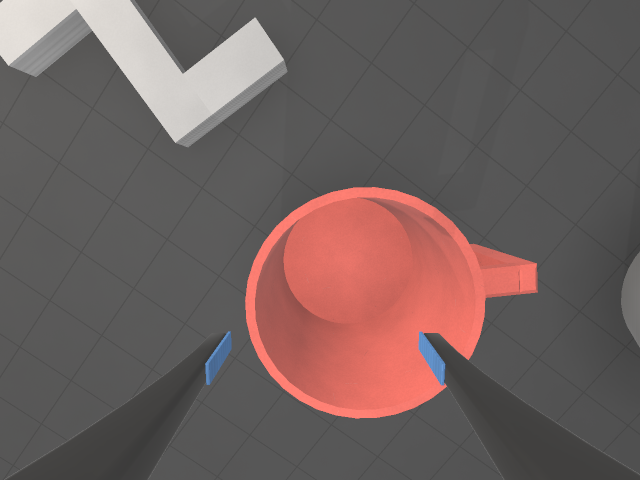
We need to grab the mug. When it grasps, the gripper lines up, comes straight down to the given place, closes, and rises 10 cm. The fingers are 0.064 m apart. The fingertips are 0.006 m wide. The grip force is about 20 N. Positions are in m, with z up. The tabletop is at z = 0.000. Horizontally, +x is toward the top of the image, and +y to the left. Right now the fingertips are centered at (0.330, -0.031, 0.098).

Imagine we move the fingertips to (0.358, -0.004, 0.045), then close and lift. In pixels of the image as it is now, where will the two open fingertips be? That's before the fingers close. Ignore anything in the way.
(204, 240) and (333, 239)

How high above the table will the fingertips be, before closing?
0.045 m

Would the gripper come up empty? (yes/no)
no

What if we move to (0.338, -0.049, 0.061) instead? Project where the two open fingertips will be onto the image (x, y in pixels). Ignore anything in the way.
(292, 287) and (434, 287)

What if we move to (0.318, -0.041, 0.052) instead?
(278, 323) and (410, 323)

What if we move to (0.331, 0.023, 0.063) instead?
(132, 305) and (273, 305)

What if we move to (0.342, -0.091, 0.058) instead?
(384, 279) and (525, 279)
